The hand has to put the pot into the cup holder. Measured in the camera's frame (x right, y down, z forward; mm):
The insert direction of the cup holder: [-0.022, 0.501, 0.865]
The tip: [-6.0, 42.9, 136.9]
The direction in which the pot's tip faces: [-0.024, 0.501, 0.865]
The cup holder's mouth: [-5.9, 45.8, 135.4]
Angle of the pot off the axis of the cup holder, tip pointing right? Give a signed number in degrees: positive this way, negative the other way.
0

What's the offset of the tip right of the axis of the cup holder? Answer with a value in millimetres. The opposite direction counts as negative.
-0.1

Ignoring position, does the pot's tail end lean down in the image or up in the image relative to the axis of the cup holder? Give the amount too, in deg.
0 deg

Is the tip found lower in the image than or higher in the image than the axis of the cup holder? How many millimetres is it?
Higher, 3.3 mm
